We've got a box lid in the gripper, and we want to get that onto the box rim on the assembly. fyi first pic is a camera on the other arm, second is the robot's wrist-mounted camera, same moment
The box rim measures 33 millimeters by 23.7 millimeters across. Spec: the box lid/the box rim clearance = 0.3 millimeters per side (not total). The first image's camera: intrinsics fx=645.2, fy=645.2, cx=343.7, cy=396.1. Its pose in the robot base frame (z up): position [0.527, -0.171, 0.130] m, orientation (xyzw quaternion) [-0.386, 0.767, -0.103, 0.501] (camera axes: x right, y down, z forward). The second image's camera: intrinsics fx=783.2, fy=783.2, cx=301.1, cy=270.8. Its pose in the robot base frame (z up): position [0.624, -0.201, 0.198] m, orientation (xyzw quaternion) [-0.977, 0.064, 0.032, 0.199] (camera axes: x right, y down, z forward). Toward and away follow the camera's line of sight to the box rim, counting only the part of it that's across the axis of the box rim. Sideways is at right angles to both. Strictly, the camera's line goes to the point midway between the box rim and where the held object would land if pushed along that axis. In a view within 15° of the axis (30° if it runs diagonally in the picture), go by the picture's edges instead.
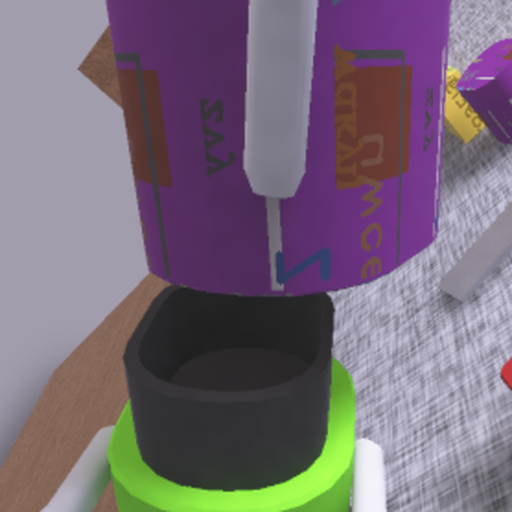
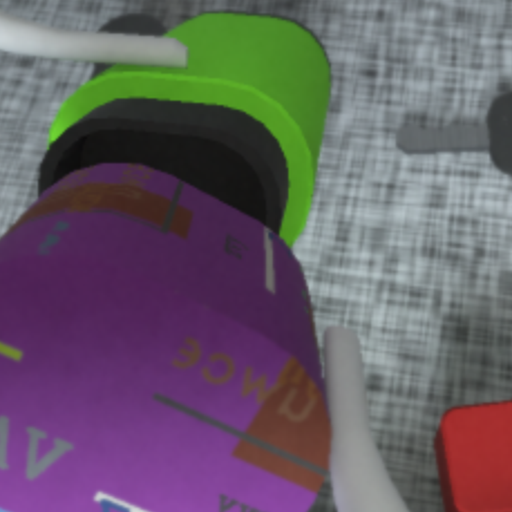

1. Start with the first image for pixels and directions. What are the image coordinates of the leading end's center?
x=301, y=245
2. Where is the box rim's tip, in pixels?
x=237, y=325
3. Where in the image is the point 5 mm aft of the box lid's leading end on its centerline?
x=299, y=202
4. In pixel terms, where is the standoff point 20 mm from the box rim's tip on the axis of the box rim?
x=229, y=157
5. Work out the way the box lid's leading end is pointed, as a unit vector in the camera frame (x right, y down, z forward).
[0.01, 0.88, 0.47]
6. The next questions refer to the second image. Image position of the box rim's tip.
x=158, y=208
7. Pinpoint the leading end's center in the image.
x=163, y=292
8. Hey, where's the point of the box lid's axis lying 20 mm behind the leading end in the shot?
x=142, y=366
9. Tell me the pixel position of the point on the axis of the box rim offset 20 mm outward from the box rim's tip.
x=116, y=269
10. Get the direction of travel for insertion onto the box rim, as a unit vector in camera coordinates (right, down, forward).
[0.07, -0.41, 0.91]
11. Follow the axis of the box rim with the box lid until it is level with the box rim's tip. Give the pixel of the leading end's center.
x=179, y=261
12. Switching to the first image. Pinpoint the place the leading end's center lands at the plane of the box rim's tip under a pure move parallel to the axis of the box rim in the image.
x=300, y=317
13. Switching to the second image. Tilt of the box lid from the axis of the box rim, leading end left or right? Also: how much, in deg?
4° left
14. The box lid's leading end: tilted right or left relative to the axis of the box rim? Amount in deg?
4° left
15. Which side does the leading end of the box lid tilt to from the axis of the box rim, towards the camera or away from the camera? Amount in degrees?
6° away
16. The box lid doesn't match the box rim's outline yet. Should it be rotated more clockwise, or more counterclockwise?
It should be rotated more counterclockwise.
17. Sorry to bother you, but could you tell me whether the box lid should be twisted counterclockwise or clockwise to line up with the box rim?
Counterclockwise
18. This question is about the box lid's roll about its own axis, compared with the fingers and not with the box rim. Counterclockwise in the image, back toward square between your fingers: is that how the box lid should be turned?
Yes
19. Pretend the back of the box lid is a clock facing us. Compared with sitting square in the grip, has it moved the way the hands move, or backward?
It has moved the way the hands move, 25°.
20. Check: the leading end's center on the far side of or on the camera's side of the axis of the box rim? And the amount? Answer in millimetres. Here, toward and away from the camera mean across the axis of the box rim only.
5 mm to the far side
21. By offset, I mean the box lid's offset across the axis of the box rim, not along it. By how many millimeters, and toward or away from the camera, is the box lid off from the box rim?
5 mm away from the camera.
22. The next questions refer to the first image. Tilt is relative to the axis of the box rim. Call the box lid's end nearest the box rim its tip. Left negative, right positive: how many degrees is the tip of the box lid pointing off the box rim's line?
3°
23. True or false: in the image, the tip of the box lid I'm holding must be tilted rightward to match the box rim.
False
